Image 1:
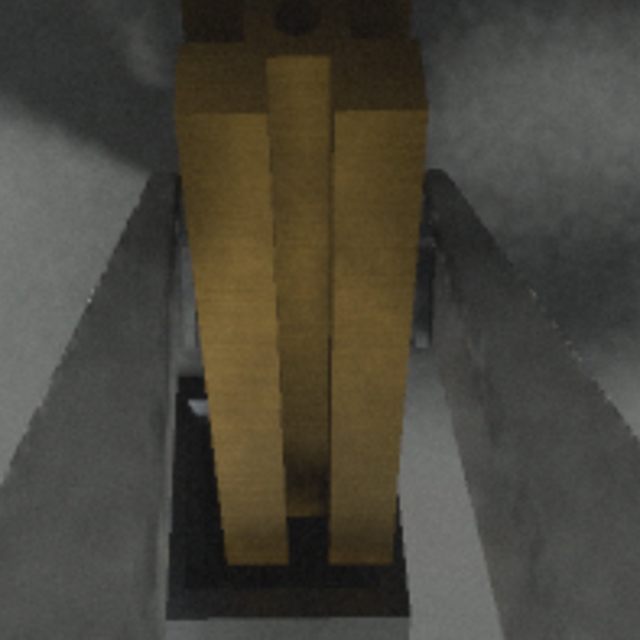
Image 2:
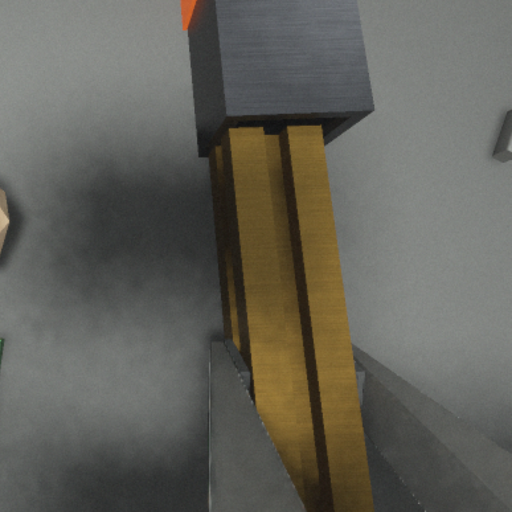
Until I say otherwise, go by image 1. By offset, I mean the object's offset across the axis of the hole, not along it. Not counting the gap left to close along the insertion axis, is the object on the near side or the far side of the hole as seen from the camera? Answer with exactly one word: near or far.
far

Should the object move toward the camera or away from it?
toward

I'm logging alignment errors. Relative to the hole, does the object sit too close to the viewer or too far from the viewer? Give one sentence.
It sits too far from the viewer.

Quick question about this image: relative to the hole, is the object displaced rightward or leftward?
It's displaced rightward.

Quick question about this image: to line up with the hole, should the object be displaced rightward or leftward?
It should be displaced leftward.

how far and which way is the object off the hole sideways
3.5 mm right
